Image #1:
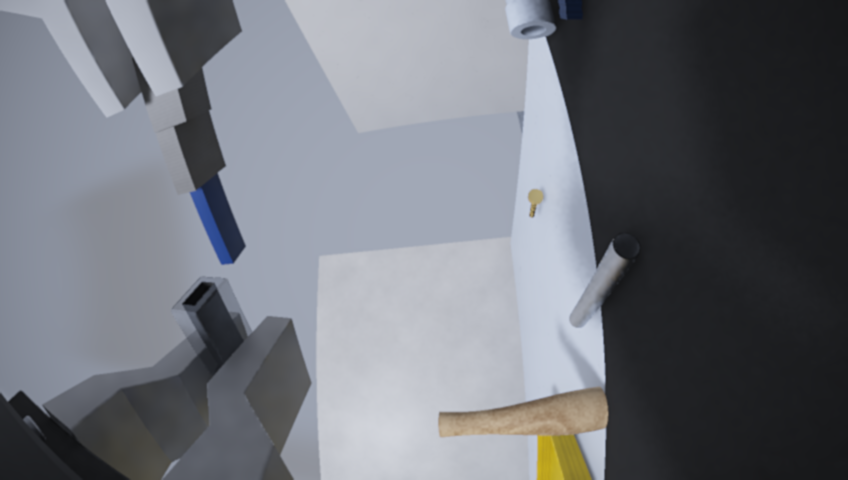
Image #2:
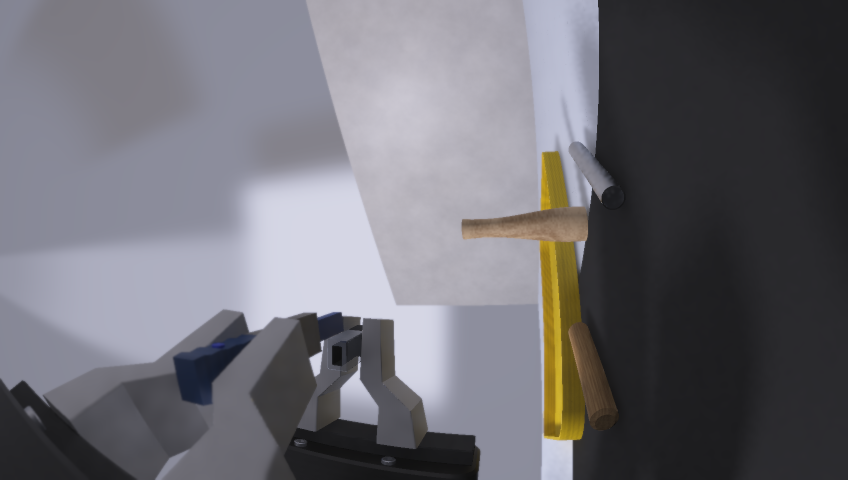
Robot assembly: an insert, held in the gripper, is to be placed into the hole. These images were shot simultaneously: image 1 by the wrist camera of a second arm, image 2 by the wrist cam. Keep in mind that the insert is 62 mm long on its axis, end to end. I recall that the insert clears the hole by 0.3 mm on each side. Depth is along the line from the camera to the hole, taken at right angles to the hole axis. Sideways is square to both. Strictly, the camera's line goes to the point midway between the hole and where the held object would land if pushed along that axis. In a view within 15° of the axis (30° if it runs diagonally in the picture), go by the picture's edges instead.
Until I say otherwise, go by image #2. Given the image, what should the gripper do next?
Tilt the insert's back end 3° nearer to the camera, pivoting on its tip. Turn it 7° clockwise, as seen from its back end. Move the insert 10 mm toward the bottom of the picture and 7 mm further from the camera. Then push it straight in.

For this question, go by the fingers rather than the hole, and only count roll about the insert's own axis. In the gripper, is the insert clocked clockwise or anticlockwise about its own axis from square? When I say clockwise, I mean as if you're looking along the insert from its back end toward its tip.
anticlockwise

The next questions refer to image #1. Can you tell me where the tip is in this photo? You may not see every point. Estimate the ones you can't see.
[234, 255]

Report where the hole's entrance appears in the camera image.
[198, 293]

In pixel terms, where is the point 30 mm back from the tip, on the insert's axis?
[180, 109]

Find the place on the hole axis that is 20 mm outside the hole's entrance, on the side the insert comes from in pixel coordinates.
[154, 189]

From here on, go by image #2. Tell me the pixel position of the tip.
[338, 321]

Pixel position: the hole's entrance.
[336, 355]

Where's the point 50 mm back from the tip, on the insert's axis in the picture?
[231, 364]

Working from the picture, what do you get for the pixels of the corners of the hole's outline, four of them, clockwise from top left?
[331, 345], [341, 346], [342, 366], [332, 364]

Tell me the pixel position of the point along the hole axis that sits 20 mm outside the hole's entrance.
[307, 373]

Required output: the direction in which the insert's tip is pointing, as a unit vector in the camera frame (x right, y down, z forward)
[0.21, 0.02, 0.98]

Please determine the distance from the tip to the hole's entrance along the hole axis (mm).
0 mm

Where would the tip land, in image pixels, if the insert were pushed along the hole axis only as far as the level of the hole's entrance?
[339, 321]

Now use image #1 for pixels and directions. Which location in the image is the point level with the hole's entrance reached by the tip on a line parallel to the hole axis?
[234, 256]

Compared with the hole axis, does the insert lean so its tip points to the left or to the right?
right

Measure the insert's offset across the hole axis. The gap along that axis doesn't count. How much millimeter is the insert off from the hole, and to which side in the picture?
9 mm to the right

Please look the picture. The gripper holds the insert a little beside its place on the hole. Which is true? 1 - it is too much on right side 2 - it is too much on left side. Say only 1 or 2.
1
